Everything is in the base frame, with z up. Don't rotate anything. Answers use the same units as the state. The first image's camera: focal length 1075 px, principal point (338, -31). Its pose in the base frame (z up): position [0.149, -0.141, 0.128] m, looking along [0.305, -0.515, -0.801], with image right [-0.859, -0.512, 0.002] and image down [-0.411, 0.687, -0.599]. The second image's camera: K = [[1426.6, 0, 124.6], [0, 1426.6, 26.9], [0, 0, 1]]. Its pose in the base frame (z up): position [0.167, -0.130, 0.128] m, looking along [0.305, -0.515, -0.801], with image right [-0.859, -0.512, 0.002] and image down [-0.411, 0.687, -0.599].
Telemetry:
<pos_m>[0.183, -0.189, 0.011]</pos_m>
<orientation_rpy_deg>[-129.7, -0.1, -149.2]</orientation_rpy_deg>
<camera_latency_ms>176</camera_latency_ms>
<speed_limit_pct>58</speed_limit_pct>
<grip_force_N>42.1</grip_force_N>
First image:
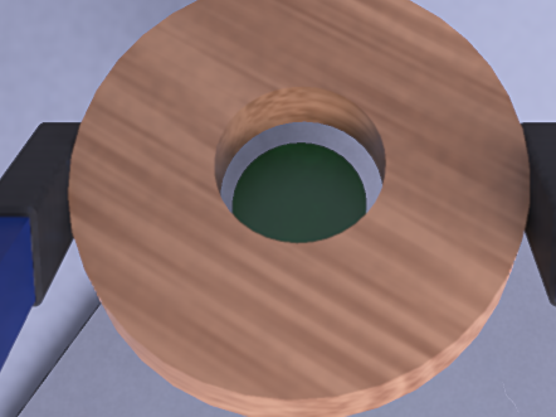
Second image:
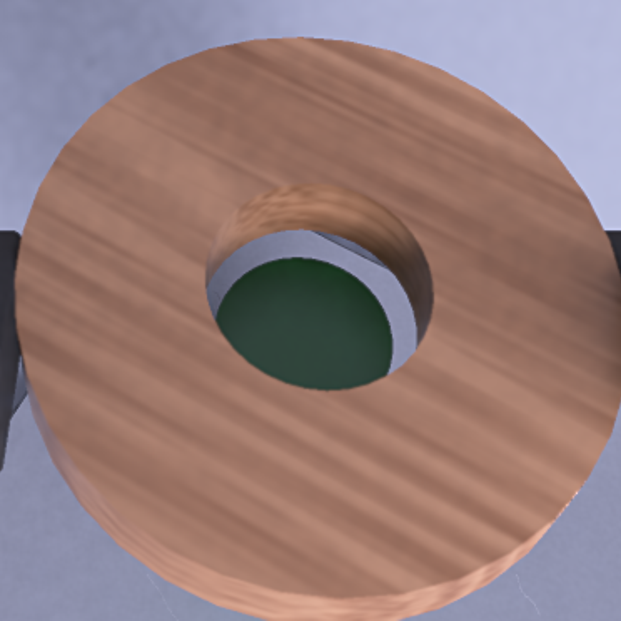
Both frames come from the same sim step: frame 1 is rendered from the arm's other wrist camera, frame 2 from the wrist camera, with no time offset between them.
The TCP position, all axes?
[0.183, -0.189, 0.011]
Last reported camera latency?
176 ms
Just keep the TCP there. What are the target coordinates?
[0.183, -0.189, 0.011]
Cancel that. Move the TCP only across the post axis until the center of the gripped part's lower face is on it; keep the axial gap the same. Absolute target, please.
[0.183, -0.188, 0.011]
